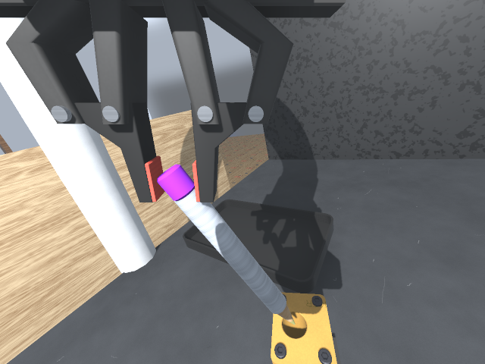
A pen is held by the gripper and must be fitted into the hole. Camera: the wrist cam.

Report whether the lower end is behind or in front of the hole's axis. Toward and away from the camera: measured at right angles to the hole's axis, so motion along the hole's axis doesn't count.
In front
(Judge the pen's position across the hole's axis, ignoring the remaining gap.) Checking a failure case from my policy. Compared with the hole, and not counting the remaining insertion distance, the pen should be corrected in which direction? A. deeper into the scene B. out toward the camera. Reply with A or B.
A
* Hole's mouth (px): [294, 323]
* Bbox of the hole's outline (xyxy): [281, 311, 306, 337]
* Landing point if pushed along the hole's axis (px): [295, 329]
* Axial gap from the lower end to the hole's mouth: 5.8 mm
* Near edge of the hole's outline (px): [296, 337]
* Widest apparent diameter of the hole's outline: 27 px
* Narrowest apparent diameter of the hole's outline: 24 px
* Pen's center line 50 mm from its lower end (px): [252, 273]
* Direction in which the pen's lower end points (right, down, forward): [0.52, 0.78, 0.35]
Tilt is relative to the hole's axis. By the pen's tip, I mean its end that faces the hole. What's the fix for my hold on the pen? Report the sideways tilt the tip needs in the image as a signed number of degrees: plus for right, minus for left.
-19°
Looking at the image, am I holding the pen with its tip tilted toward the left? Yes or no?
No
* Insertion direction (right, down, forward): [0.22, 0.89, 0.39]
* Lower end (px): [294, 323]
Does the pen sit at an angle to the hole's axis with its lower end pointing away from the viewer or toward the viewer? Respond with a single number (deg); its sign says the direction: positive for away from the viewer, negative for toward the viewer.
2
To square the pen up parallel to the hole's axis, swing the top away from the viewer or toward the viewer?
Away
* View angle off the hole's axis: 29 deg
